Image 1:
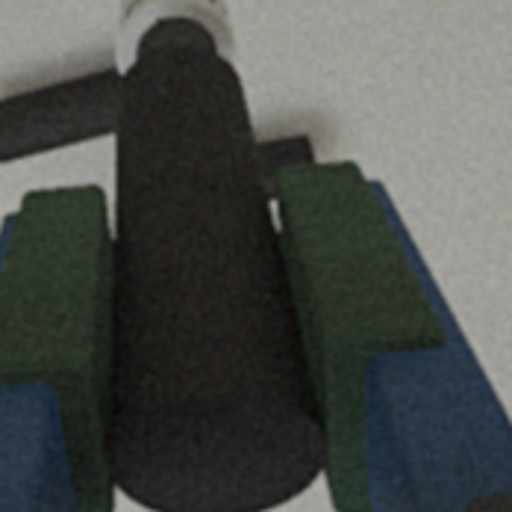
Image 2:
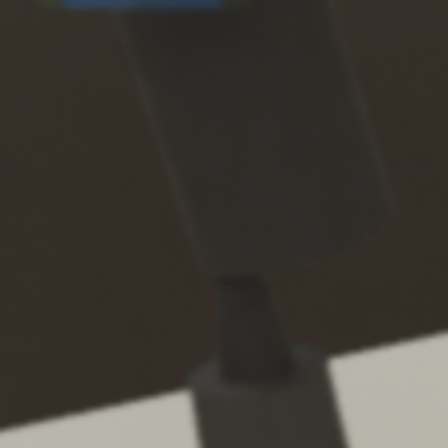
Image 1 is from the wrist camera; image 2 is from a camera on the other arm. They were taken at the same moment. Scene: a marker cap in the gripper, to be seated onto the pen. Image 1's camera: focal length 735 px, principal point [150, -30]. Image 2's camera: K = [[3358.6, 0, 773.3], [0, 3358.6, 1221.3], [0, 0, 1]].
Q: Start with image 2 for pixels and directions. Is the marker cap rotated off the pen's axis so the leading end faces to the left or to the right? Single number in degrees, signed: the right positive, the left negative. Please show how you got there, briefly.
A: Leading end at [298, 239]
10 mm back along its center line: [258, 113]
If it were straight, that would be at [274, 111]
The difference has a component of 16.7 px to the left
At about 13.12 px/mm, that's 16.7 / 13.12 = 1.3 mm
Its tail end leans asin(1.3 / 10) = 7° that way, so its leading end points to the right
Final answer: 7

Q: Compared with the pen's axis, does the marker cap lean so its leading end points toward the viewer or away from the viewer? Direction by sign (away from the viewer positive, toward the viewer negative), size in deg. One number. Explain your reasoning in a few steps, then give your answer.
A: If it were straight, the marker cap would be seen about 73° from end-on
It's seen about 75° from end-on
Its tail end leans 75 - 73 = 2° away from the viewer, so its leading end points toward the viewer
Final answer: -2

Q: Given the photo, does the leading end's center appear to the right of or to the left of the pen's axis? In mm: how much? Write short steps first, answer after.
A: Leading end at [298, 239], pen at [239, 277]
Gap along the axis ≈ 2.5 mm
Pushed straight on, it lands at [304, 271]
Its miss has a component of 65.4 px to the right
Scale that way ≈ 12.77 px/mm
Offset = 65.4 / 12.77 = 5.1 mm
Final answer: right, 5.1 mm
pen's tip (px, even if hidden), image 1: [183, 122]
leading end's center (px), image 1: [179, 96]
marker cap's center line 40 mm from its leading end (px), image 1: [214, 426]
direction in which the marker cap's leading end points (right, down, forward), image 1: [-0.03, -0.47, 0.88]
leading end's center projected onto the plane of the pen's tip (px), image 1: [178, 86]

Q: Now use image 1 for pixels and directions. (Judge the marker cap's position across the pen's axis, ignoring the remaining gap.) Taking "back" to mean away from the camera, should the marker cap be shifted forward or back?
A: back

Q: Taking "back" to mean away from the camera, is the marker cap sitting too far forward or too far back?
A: too far forward
